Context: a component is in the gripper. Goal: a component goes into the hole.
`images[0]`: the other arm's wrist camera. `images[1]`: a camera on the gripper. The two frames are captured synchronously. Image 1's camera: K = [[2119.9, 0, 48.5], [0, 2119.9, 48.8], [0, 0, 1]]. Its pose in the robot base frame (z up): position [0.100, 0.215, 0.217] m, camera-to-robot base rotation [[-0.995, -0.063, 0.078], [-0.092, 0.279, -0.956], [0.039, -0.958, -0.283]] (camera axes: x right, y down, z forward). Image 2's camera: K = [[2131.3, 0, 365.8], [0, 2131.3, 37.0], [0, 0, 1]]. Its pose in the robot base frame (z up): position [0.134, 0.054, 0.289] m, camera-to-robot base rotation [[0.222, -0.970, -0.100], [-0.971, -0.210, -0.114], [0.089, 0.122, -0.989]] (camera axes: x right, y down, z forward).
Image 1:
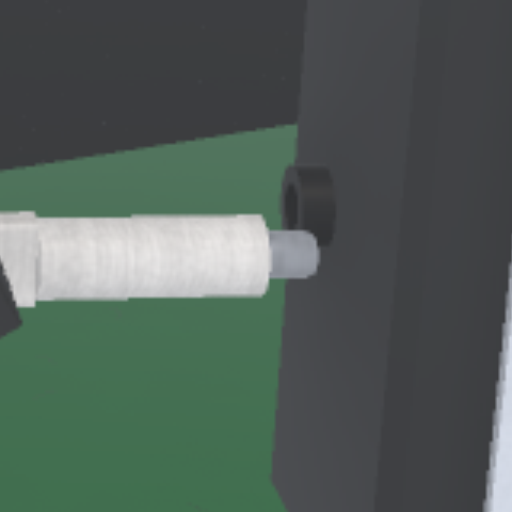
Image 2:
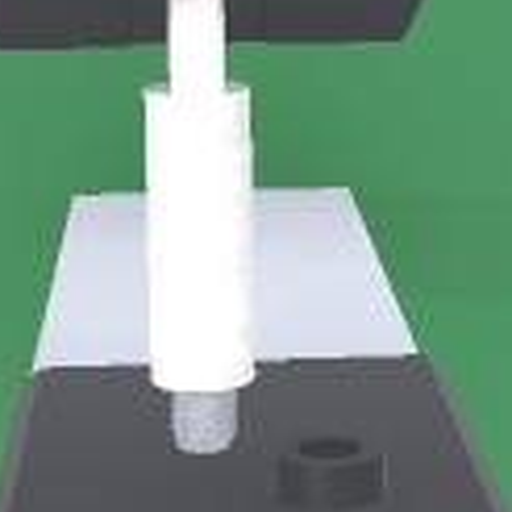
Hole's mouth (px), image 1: (291, 207)
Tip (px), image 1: (312, 254)
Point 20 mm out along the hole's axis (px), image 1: (71, 210)
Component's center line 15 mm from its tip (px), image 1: (142, 257)
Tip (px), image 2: (204, 445)
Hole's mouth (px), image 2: (329, 447)
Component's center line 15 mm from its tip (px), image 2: (200, 226)
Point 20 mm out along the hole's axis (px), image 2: (325, 154)
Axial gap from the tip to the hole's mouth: 0 mm
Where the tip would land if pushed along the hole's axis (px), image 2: (204, 447)
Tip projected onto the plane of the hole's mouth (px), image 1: (314, 254)
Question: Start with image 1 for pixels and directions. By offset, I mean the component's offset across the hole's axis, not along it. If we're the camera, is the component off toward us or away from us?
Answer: toward us
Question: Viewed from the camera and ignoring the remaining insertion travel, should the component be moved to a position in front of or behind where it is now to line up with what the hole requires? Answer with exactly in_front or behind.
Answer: behind
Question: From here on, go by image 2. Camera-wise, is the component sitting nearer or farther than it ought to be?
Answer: farther
